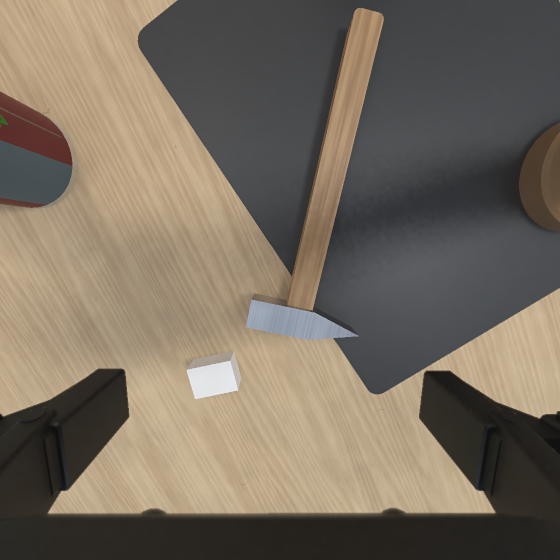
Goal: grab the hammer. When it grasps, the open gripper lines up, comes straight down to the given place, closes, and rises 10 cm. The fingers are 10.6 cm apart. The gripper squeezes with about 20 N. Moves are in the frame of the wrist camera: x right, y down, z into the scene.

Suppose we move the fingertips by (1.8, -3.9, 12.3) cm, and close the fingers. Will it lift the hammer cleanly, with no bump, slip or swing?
Yes

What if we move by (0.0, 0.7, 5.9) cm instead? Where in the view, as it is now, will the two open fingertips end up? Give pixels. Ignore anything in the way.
(188, 359) and (364, 360)

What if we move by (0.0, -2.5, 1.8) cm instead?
(153, 315) and (397, 318)

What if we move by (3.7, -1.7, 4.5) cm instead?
(247, 324) and (441, 325)

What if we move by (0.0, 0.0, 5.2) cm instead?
(184, 351) and (369, 352)

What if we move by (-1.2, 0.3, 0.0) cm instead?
(93, 401) and (386, 403)

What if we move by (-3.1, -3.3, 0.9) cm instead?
(63, 301) and (331, 303)
